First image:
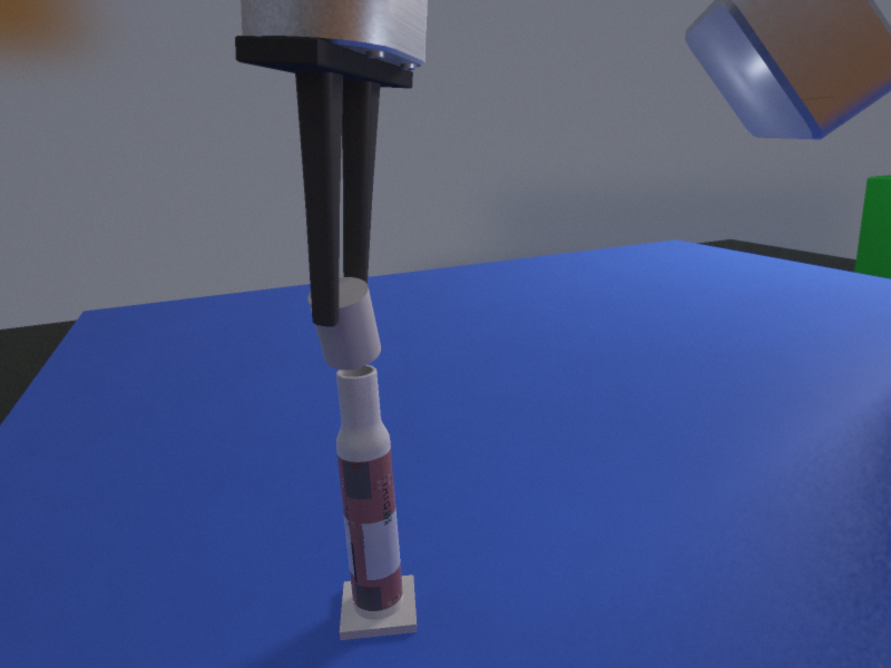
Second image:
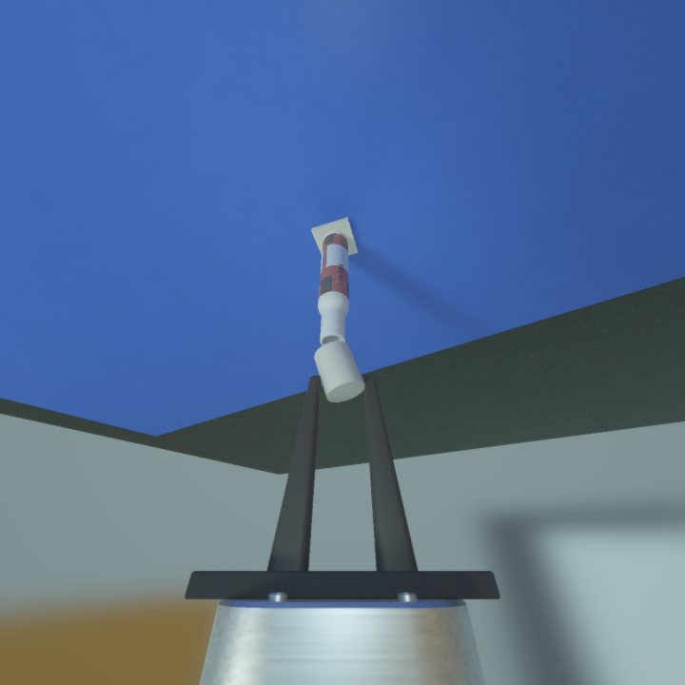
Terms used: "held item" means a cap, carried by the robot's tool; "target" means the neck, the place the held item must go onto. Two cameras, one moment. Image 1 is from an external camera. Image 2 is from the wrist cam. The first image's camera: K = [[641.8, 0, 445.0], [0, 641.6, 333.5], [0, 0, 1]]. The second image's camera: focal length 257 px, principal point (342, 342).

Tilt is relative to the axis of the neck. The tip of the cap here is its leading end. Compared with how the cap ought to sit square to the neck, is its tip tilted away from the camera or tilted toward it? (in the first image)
Away from the camera
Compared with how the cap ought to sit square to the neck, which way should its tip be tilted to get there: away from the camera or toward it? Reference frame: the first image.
Toward it
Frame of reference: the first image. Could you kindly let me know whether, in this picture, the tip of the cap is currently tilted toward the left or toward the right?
The tip is tilted toward the right.
